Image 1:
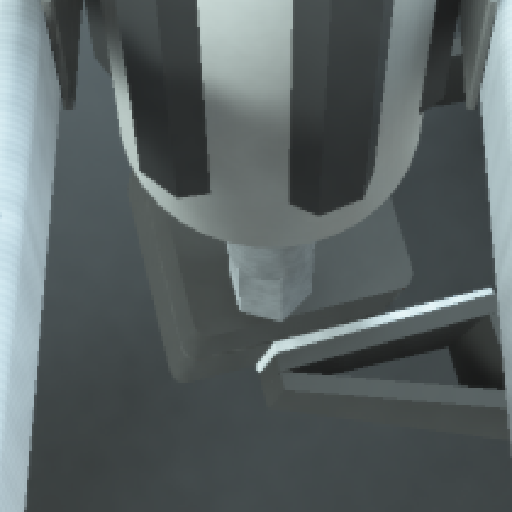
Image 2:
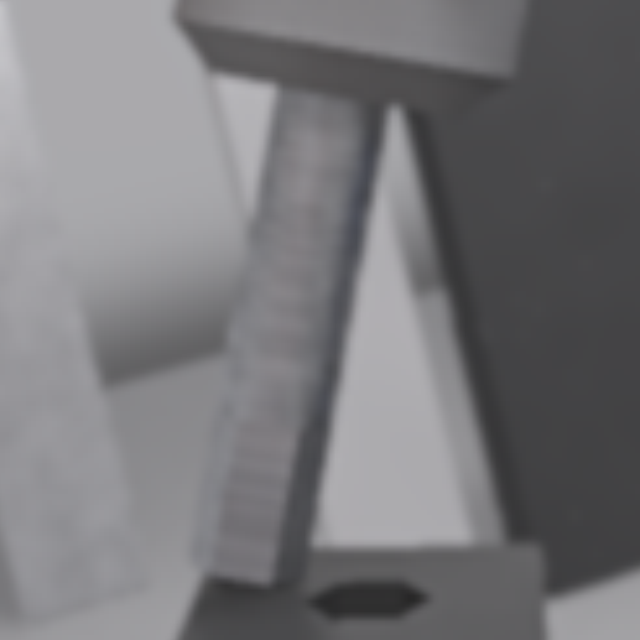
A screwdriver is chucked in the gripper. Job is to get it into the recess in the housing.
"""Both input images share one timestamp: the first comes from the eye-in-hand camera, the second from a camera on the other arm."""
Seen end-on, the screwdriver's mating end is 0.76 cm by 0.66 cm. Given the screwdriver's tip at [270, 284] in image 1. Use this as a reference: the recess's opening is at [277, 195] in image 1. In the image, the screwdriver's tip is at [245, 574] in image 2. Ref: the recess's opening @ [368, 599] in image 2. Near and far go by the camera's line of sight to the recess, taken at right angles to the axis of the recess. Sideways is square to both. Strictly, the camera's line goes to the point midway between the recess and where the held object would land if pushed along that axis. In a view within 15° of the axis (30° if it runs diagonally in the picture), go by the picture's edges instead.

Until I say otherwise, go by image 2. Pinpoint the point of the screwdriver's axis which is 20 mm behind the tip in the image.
[304, 258]

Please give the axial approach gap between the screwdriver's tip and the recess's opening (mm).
1

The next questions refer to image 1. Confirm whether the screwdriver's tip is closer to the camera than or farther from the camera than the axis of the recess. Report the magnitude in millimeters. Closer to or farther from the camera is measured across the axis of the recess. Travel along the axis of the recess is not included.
8 mm closer

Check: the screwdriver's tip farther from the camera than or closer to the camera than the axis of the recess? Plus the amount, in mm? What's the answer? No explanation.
8 mm closer

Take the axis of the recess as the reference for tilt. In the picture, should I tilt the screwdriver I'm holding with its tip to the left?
Yes

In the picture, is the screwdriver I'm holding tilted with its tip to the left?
No

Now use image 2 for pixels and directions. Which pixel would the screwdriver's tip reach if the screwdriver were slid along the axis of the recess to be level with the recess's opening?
[245, 586]

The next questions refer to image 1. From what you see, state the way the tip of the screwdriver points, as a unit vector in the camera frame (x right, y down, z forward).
[0.00, 0.60, 0.80]

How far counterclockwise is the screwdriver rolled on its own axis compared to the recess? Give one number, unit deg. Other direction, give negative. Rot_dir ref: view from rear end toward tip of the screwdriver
-1

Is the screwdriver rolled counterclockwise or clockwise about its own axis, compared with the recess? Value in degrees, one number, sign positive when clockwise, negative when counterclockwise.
1

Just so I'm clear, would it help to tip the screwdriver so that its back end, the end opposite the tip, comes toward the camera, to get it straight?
Yes

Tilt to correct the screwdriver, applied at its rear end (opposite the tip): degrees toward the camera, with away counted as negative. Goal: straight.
4°

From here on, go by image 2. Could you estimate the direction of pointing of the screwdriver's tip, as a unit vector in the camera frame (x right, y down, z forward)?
[-0.17, 0.98, -0.09]

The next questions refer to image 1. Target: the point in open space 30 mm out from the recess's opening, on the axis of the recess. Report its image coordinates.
[334, 84]

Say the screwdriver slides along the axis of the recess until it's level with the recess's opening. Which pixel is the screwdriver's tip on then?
[269, 286]

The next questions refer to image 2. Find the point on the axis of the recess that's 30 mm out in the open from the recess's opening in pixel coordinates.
[363, 114]

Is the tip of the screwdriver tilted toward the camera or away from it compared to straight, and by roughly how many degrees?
Toward the camera, 5°

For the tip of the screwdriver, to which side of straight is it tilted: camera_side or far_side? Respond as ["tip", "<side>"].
["tip", "camera_side"]

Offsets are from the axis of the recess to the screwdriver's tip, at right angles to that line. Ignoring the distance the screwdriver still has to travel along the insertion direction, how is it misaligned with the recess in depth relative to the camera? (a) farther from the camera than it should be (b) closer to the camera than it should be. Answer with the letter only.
a

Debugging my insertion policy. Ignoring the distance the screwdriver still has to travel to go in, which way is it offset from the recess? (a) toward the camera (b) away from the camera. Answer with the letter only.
b
